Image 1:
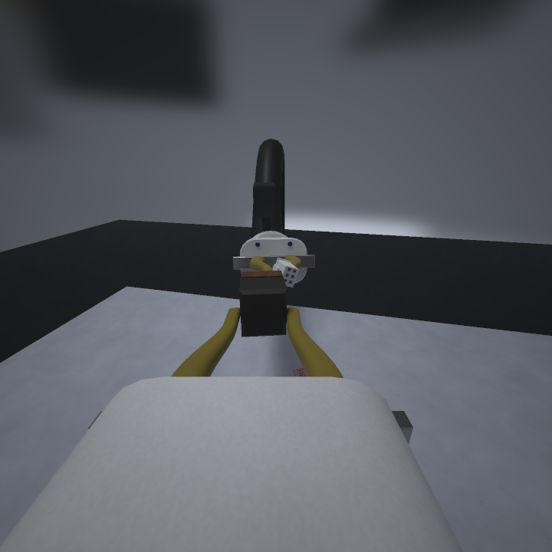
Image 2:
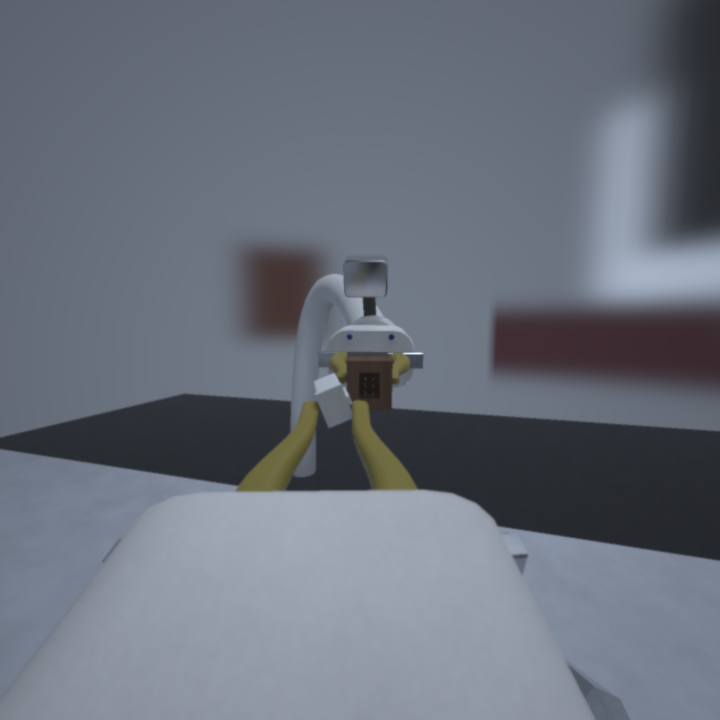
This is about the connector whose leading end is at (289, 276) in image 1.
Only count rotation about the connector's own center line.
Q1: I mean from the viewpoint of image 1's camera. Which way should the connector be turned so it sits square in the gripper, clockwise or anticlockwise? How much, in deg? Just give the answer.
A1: 20° anticlockwise
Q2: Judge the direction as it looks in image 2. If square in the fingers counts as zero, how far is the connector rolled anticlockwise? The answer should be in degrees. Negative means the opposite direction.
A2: 20
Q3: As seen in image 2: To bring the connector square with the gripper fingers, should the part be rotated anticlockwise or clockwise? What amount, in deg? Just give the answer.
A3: 20° clockwise
